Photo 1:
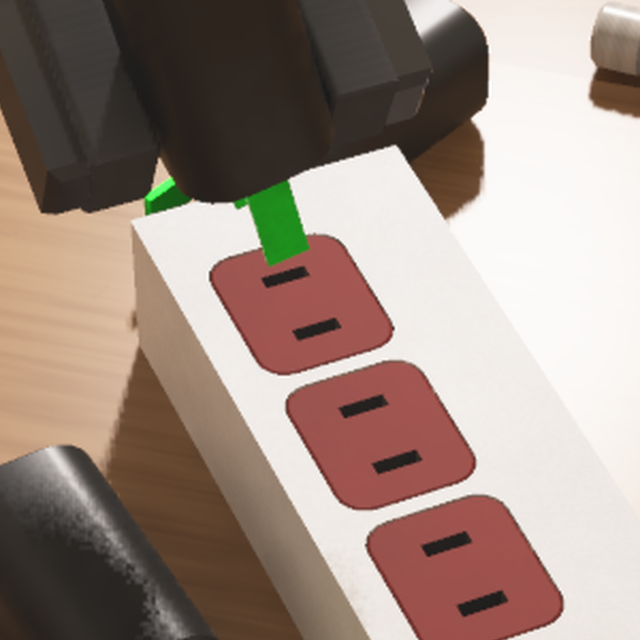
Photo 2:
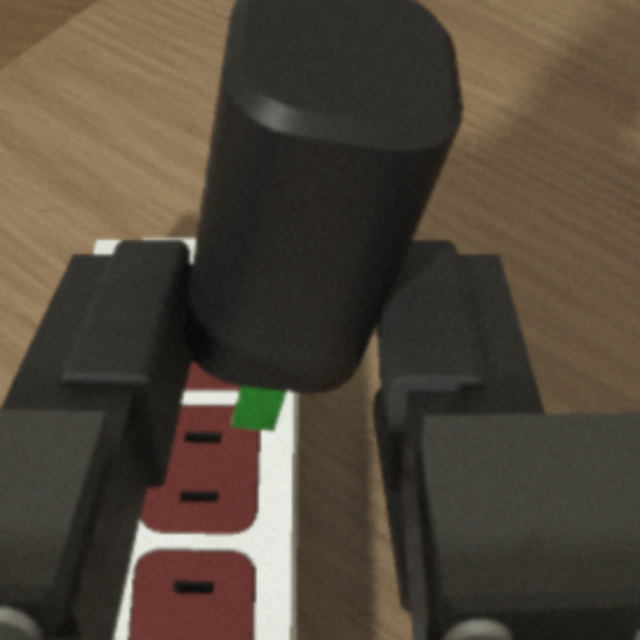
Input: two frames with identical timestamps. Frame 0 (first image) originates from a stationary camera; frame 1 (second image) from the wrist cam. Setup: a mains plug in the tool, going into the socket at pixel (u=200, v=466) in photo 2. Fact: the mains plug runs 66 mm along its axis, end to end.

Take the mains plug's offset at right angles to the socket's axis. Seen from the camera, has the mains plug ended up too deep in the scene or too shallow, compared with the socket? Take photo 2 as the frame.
Too shallow

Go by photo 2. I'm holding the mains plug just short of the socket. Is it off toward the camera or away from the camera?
It's off toward the camera.

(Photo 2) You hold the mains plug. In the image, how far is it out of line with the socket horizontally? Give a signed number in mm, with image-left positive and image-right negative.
-11.6 mm

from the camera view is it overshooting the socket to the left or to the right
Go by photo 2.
to the right

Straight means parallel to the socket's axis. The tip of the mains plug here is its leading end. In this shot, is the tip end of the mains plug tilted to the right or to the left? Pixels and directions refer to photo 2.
It's tilted to the left.
